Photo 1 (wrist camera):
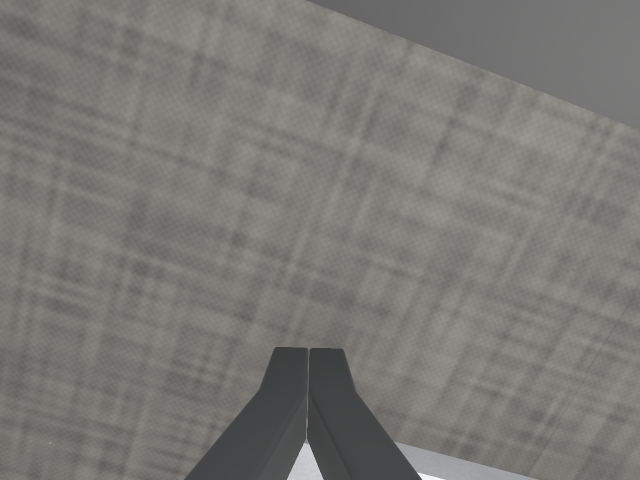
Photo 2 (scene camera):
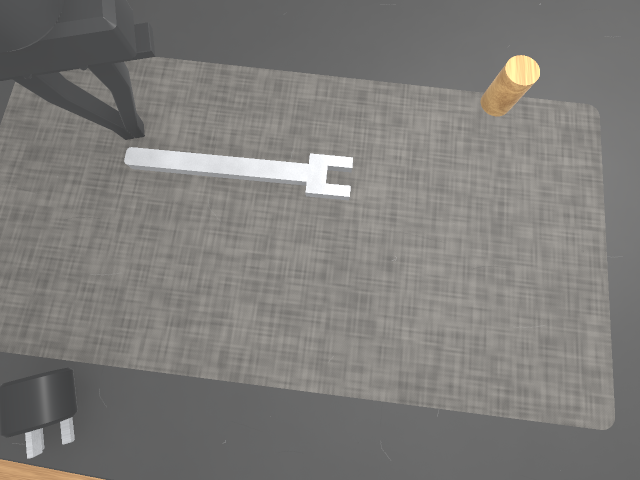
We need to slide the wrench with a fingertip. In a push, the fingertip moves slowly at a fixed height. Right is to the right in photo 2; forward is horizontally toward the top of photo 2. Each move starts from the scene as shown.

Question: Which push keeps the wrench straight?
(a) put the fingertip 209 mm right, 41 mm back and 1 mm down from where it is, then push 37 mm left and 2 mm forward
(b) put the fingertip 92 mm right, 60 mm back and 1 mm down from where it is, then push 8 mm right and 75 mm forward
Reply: (a)
